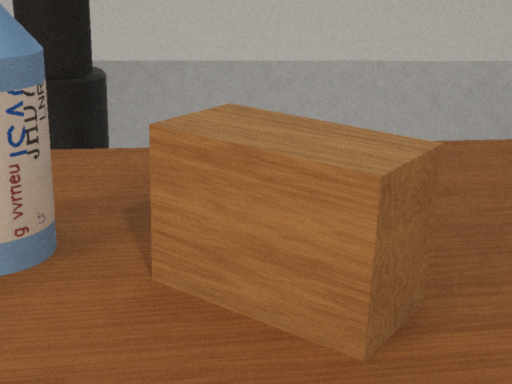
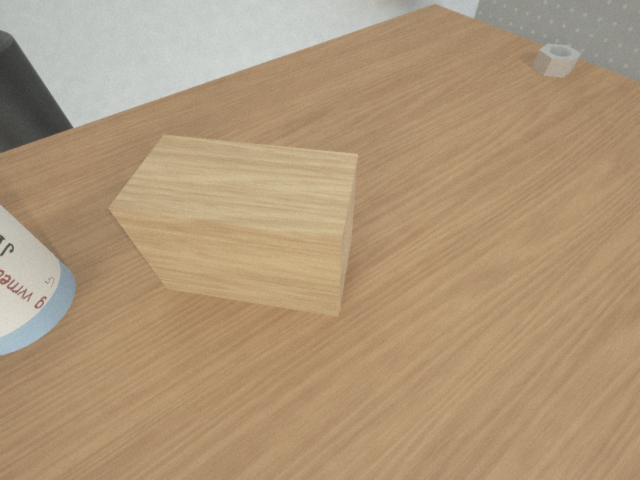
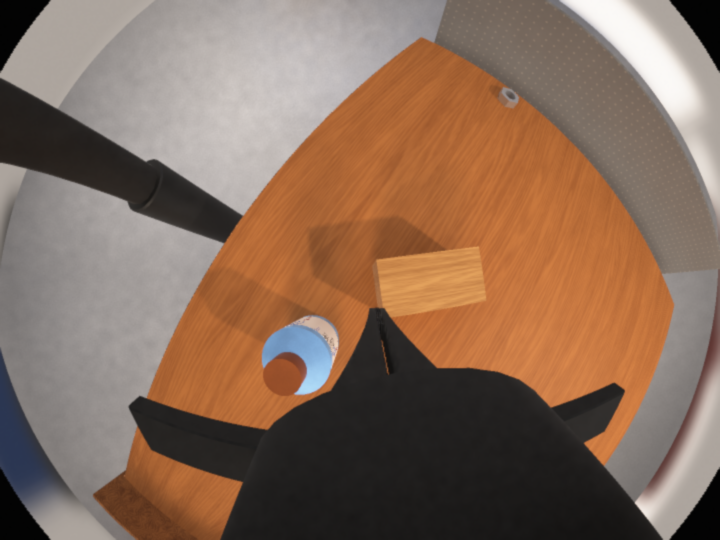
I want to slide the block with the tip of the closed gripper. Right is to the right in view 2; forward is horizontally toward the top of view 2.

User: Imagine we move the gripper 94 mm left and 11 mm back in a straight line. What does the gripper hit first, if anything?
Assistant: Nothing
